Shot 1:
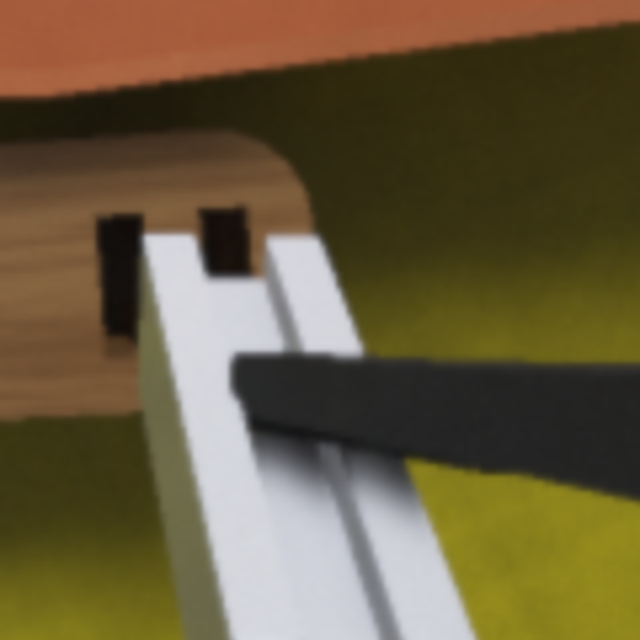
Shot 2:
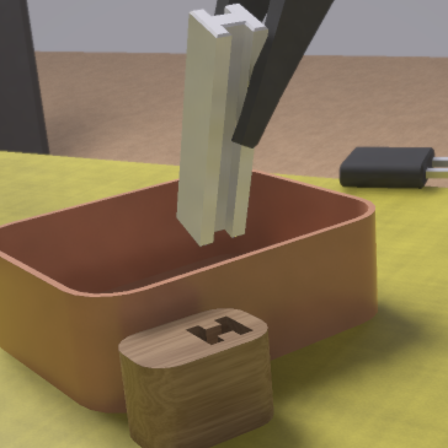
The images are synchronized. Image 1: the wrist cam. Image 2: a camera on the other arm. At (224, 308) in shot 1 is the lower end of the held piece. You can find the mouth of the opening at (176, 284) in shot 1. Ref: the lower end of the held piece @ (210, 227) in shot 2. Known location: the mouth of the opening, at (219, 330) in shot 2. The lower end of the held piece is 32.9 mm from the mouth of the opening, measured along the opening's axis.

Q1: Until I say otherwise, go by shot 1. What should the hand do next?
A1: Tilt the held piece's rear end 21° toward the top of the picture, pivoting on its tip. Roll it 4° anticlockwise, as seen from its rear end. Then guide it straight in.
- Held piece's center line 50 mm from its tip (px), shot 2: (223, 73)
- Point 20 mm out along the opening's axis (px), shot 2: (213, 268)
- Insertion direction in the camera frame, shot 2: [0.07, 0.93, 0.37]
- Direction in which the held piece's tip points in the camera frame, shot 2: [-0.09, 0.76, 0.65]
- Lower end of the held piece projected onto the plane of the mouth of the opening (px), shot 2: (219, 330)
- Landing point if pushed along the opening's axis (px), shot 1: (177, 284)
